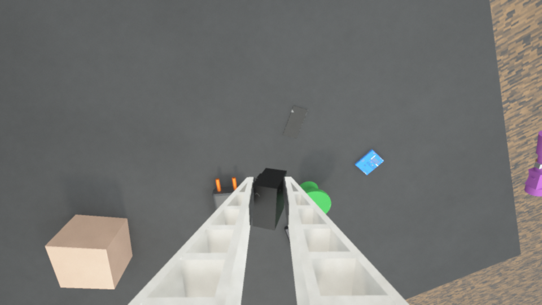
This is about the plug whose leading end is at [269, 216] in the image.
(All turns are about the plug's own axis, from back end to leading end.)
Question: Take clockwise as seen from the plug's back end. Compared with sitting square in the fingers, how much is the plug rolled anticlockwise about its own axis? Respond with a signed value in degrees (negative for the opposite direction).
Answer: -15.3

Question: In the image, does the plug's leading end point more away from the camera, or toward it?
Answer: Away

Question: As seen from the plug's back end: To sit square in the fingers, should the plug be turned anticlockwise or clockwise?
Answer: Anticlockwise

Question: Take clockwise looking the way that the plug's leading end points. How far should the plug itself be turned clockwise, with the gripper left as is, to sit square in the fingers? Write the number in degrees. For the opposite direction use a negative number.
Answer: -15.3

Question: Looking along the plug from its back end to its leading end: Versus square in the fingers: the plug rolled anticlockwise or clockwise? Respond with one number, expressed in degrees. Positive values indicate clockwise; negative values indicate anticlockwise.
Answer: 15.3
